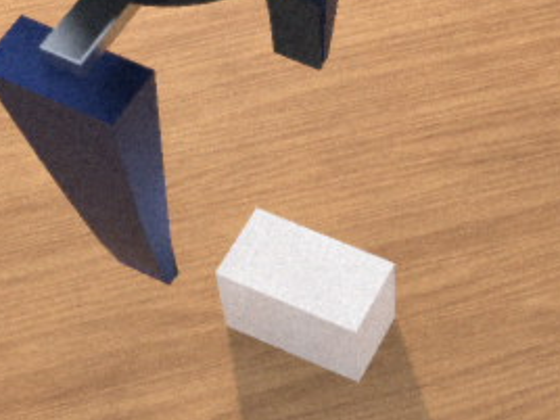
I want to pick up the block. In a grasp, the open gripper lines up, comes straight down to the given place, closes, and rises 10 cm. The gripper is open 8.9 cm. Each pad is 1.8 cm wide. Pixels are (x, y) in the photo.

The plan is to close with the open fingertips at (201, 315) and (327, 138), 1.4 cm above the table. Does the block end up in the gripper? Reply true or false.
false
